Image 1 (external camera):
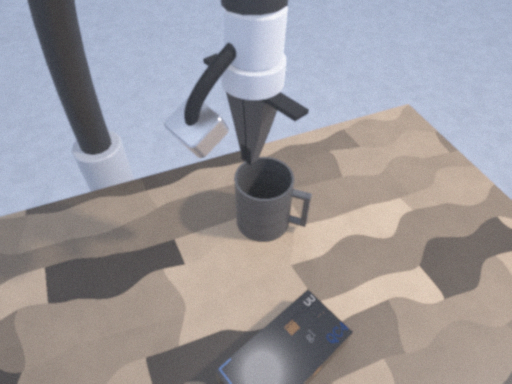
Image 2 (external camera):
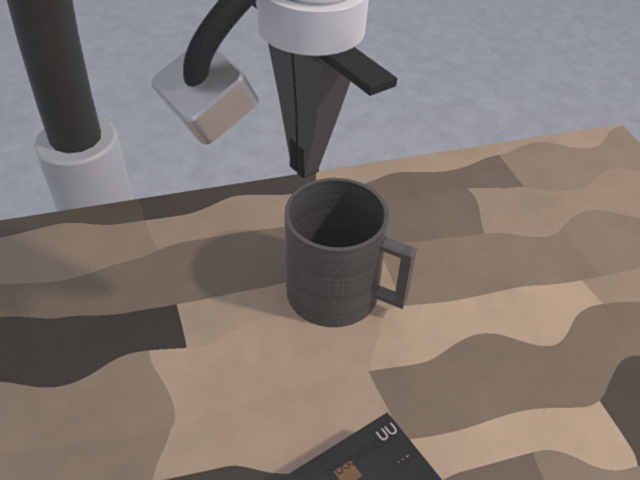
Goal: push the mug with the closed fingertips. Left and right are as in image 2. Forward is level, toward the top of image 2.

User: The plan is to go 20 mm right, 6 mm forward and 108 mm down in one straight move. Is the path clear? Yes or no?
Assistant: No
